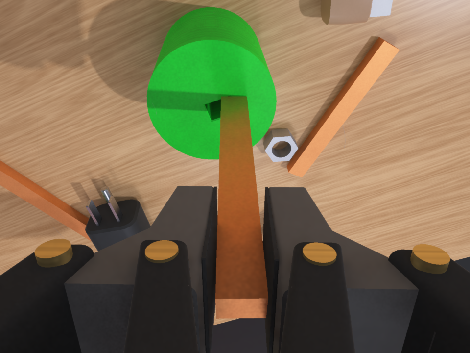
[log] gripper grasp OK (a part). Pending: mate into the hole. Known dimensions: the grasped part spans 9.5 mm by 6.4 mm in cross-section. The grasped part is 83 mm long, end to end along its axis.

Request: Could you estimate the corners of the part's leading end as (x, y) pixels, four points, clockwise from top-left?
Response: (221, 96), (247, 96), (246, 112), (221, 112)

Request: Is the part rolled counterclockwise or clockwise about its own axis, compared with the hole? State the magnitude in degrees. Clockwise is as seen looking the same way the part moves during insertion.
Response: clockwise, 19 degrees

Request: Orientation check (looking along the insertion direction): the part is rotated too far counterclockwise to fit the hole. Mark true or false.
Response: False

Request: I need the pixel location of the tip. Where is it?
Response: (234, 104)

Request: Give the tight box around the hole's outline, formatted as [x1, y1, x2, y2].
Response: [204, 96, 236, 120]

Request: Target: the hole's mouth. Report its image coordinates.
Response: (220, 109)

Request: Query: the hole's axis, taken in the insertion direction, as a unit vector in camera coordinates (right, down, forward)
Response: [-0.05, -0.60, 0.80]

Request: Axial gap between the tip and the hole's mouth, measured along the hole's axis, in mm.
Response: 0.3 mm

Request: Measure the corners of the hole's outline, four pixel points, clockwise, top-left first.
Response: (204, 105), (230, 96), (236, 112), (211, 120)

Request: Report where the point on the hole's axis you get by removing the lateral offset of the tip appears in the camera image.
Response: (220, 109)

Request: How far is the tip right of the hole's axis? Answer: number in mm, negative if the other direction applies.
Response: 5.2

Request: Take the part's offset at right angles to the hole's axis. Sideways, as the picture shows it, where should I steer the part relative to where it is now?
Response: Further left

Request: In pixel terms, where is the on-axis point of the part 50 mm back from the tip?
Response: (237, 191)

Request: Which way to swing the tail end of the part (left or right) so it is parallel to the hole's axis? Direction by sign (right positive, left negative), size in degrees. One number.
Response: 2

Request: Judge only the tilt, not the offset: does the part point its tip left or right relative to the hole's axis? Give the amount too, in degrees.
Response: right, 2 degrees
